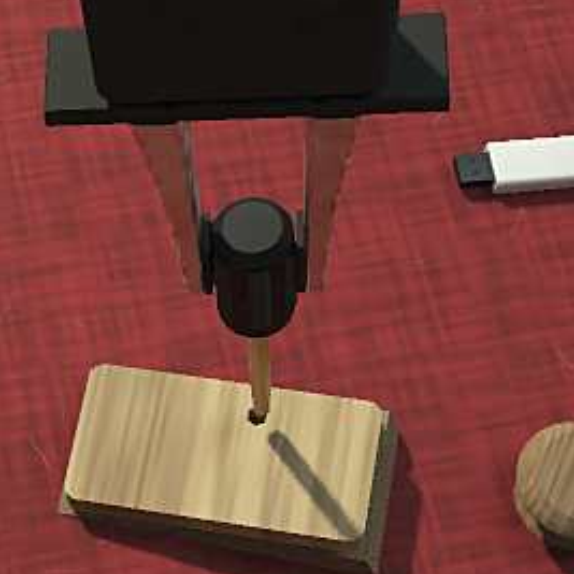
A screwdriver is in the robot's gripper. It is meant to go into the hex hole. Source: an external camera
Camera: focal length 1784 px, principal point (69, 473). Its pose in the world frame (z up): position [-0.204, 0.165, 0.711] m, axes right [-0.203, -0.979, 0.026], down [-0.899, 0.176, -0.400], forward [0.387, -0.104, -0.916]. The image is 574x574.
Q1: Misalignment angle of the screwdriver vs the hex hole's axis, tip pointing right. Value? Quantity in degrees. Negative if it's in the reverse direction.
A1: 1
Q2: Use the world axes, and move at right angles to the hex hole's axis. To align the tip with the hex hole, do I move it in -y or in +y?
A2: +y
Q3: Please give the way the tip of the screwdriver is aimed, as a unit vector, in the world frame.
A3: [-0.04, -0.14, -0.99]
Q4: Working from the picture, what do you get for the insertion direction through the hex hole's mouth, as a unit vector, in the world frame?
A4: [-0.05, -0.11, -0.99]
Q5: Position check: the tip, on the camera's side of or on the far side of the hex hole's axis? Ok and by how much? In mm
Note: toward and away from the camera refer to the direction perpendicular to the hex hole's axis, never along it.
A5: Camera's side, 1 mm
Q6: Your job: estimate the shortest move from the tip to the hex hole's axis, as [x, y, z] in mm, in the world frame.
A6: [1.7, 1.1, -0.2]
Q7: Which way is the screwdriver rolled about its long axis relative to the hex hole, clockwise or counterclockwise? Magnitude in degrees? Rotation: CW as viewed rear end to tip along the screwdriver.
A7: Hard to tell from this view: probably between 12° clockwise and 18° counterclockwise. I'd look again from closer, or from another side.
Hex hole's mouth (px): (257, 416)
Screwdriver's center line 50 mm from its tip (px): (257, 333)
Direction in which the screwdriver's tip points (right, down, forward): [0.12, 0.41, 0.90]
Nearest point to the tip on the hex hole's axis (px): (257, 404)
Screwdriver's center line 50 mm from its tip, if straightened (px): (262, 331)
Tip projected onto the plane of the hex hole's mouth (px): (261, 420)
